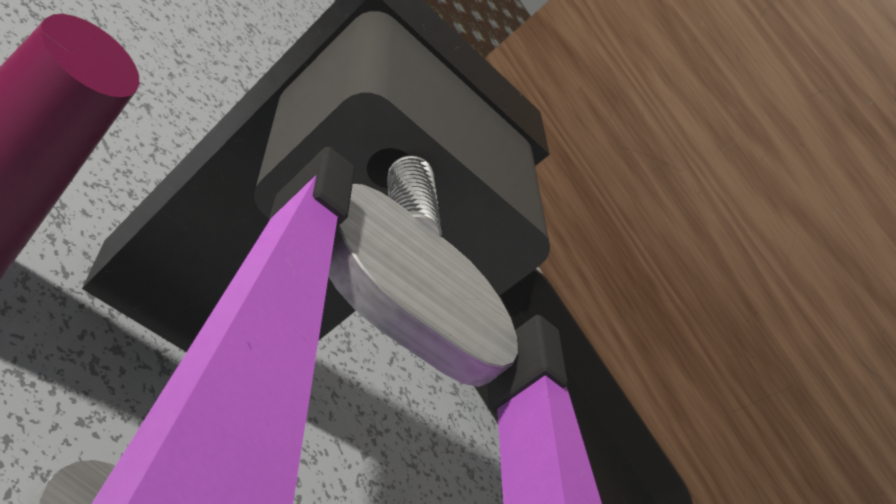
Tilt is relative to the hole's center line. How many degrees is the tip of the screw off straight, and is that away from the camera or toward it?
2.8°, away from the camera
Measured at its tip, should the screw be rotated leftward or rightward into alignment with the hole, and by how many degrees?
Rightward, 2.8°
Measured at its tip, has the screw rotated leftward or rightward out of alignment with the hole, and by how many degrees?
Leftward, 2.8°
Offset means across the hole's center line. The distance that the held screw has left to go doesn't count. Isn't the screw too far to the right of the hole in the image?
Yes
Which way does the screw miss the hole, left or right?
right
